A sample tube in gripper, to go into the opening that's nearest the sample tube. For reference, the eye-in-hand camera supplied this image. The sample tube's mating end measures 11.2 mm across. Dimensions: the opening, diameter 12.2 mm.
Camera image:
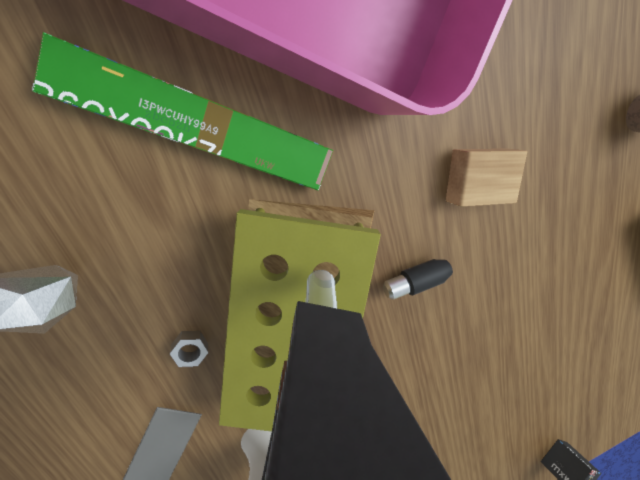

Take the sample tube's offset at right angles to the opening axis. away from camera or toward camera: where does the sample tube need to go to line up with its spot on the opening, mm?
away from camera, 0.7 mm

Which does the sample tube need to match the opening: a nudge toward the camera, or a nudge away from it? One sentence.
It needs a nudge away from the camera.

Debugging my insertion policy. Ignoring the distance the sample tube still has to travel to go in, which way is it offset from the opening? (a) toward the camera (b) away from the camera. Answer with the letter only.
a

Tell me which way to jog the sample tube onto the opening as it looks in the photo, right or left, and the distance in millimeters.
Right, 2.4 millimeters

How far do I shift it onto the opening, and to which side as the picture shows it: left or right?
2.4 mm to the right

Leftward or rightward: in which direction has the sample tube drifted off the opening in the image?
Leftward
